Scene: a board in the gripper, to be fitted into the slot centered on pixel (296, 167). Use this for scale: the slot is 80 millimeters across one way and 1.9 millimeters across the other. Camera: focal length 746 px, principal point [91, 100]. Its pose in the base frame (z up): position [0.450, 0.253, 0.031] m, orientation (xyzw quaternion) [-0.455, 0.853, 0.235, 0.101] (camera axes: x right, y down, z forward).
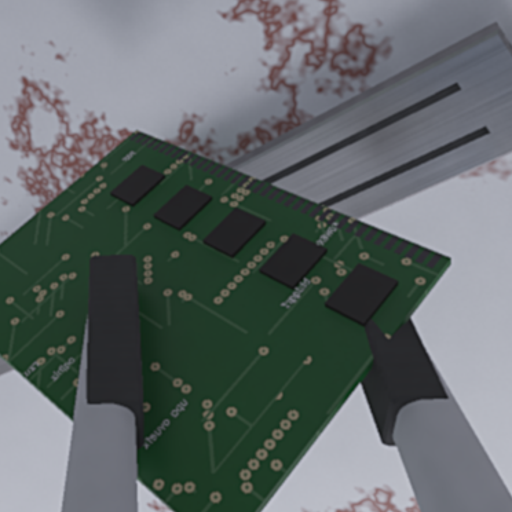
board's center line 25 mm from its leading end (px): [190, 259]
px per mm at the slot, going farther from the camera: 3.8
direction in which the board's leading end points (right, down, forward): [0.71, -0.55, 0.44]
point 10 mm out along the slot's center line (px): [290, 184]
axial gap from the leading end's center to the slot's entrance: 21.7 mm
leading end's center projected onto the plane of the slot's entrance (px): [283, 147]
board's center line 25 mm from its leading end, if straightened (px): [241, 239]
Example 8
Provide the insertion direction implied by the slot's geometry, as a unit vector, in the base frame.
[0.00, 0.00, -1.00]
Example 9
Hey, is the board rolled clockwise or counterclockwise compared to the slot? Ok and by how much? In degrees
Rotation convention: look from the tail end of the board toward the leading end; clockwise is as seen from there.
32° clockwise
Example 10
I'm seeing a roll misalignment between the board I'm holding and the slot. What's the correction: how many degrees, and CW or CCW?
32° CCW
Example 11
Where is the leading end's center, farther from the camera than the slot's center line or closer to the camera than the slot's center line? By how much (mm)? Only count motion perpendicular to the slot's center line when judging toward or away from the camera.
3.5 mm closer
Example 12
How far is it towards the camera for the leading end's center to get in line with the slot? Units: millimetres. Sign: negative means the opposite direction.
-3.5
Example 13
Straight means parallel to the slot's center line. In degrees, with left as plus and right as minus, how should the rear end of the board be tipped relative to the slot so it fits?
-18°
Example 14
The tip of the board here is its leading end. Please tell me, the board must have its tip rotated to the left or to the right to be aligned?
To the left.
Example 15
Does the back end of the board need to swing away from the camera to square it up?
No
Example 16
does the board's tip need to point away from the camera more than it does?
yes
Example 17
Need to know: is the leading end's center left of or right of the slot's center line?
left
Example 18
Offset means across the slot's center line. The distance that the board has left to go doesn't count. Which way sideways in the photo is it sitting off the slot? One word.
left
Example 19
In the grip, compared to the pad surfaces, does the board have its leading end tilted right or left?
right
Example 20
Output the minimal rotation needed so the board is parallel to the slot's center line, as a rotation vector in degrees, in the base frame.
[34, 2, 0]
